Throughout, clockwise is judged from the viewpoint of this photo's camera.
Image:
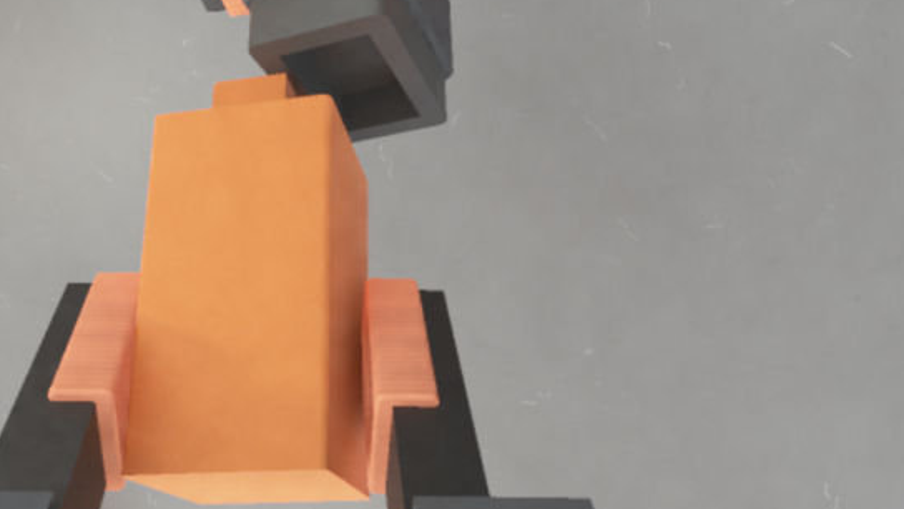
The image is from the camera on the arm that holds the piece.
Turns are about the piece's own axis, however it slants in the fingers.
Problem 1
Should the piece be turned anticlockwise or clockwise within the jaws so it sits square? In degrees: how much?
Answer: 15.4° clockwise
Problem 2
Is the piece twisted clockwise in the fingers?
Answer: No
